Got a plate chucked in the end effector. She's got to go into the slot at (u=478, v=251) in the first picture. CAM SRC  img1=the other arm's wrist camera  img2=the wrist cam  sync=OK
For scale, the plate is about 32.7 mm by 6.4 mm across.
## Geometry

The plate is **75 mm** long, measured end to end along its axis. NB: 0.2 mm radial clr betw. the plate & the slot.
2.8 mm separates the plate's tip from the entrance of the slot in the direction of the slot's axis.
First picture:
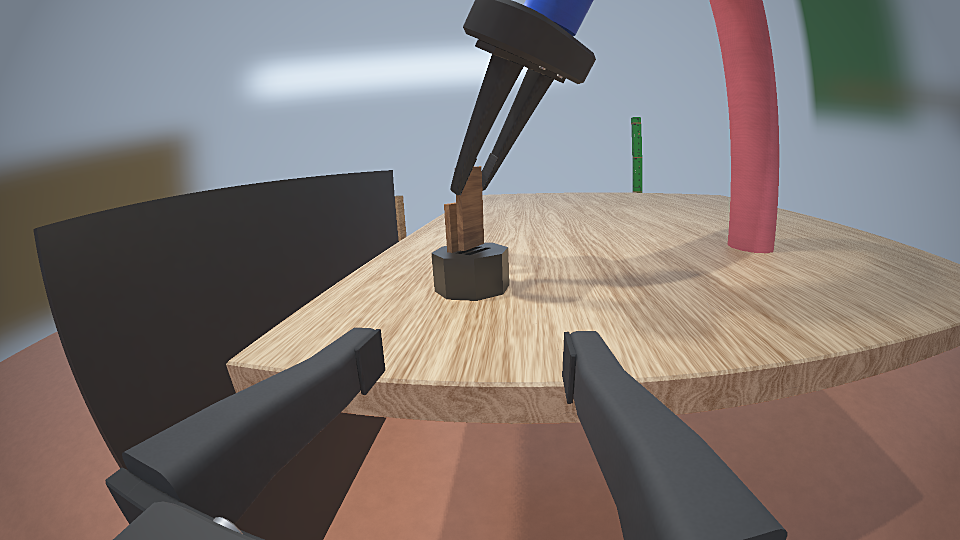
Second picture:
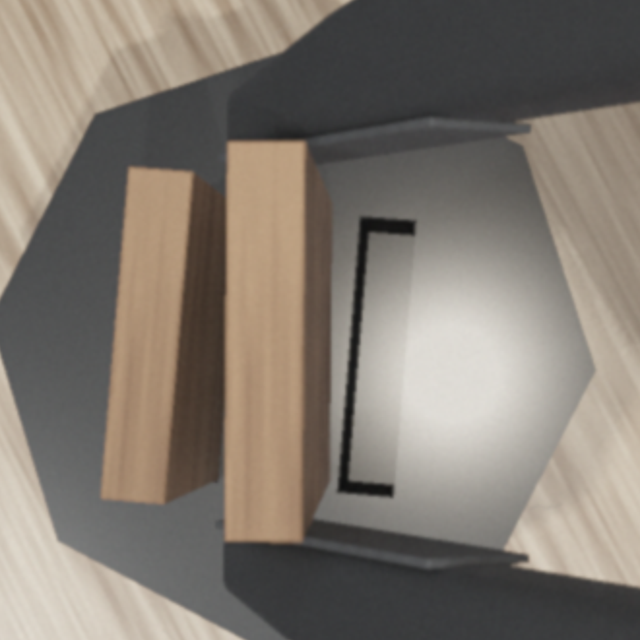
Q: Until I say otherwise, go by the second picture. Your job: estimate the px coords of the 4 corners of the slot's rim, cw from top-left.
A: [359, 215], [416, 220], [393, 498], [336, 493]

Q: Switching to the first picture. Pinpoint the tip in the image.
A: [471, 247]

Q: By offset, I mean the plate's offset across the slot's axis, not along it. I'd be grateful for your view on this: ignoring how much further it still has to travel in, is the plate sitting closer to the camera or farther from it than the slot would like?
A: farther

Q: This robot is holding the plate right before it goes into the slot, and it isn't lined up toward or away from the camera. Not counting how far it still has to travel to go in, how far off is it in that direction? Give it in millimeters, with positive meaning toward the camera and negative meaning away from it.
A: -6.3 mm

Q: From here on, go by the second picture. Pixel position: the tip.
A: [304, 341]

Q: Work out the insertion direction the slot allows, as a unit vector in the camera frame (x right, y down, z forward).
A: [0.07, 0.03, 1.00]

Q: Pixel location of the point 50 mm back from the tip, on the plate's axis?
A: [281, 341]

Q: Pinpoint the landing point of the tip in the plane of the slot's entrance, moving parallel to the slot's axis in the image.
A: [306, 341]

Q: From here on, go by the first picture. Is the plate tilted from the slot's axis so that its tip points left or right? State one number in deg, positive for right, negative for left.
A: -1

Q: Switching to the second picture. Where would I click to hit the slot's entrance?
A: [376, 356]

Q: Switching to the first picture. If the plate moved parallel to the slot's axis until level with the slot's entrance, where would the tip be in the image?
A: [472, 249]

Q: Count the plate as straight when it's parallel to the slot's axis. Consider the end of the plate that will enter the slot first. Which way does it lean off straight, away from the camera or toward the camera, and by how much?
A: Away from the camera, 2°

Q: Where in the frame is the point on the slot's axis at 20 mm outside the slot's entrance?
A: [477, 229]

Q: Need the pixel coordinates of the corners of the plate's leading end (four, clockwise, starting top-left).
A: [458, 250], [478, 243], [484, 243], [464, 251]

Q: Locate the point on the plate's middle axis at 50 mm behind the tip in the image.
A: [469, 193]

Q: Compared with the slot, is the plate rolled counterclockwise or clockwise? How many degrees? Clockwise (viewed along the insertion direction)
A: Counterclockwise, 4°

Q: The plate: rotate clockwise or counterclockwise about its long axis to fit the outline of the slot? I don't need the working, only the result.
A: Clockwise

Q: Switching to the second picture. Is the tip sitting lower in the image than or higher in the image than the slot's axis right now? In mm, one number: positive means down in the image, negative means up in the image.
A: -1.8

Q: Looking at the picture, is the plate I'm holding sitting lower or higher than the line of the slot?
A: higher

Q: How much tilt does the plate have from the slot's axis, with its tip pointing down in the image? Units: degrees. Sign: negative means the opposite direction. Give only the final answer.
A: -1
